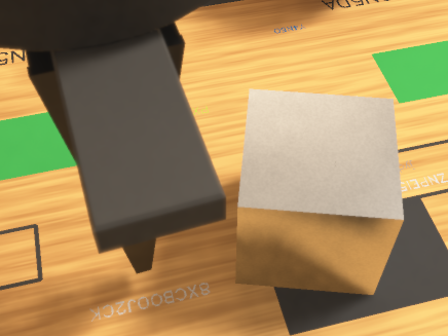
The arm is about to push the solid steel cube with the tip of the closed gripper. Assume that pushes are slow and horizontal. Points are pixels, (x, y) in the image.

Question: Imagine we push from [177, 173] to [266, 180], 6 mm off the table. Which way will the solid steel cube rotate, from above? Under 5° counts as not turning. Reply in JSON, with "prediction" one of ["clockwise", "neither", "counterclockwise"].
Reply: {"prediction": "clockwise"}
